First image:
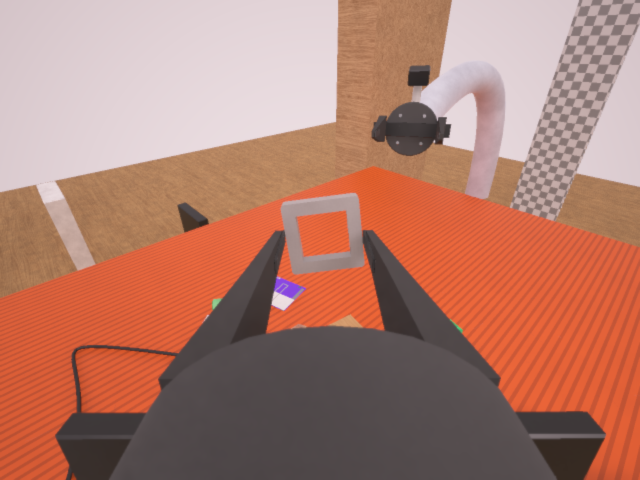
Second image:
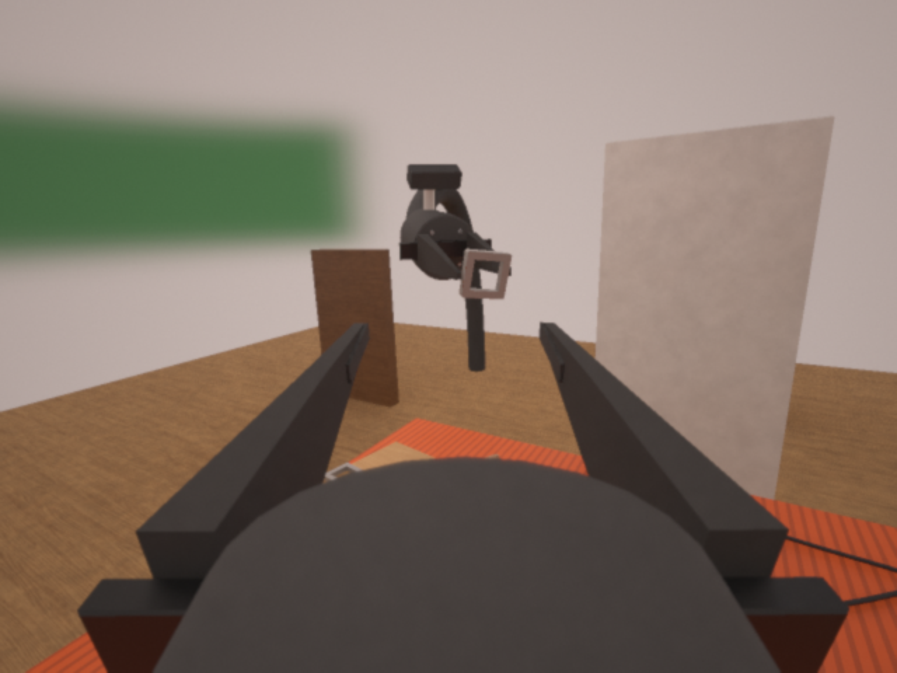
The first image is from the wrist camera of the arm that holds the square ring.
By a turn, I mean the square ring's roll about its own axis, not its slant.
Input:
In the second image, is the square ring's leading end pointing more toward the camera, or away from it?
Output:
Toward
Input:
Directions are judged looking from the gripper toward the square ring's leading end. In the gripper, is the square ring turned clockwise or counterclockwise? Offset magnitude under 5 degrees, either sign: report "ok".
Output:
Counterclockwise
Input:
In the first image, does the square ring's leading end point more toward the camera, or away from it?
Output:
Away
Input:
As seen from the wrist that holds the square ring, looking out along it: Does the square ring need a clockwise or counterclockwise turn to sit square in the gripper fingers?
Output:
Clockwise
